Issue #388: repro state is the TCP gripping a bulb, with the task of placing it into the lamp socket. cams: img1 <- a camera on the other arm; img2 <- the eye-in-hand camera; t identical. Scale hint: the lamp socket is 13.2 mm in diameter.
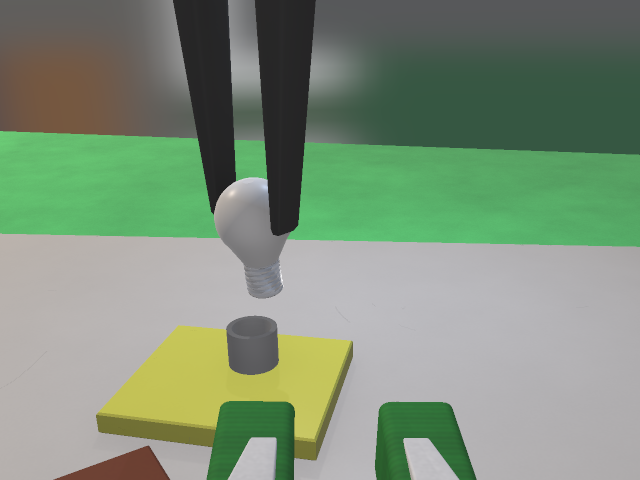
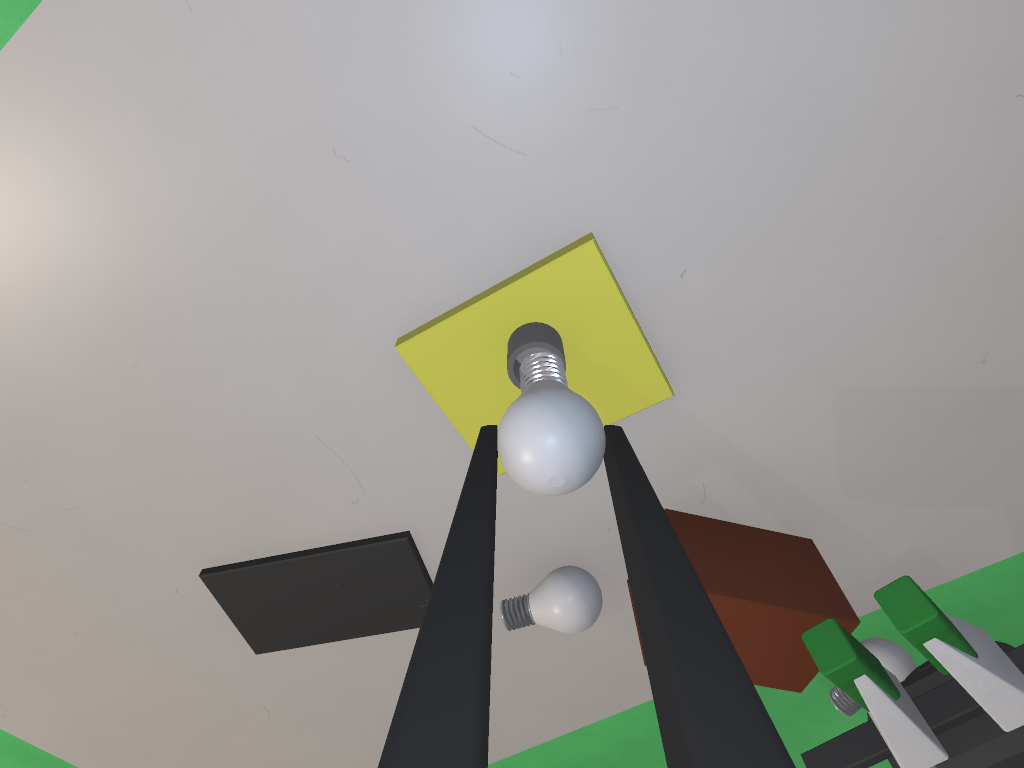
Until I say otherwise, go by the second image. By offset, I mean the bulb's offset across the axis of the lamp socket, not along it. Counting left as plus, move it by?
1.4 mm
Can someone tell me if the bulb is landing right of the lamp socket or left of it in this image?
It's landing right of it.
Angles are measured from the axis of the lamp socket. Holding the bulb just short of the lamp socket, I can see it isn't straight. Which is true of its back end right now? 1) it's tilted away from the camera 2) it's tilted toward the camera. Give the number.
1
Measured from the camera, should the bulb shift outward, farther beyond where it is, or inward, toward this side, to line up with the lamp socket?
Outward
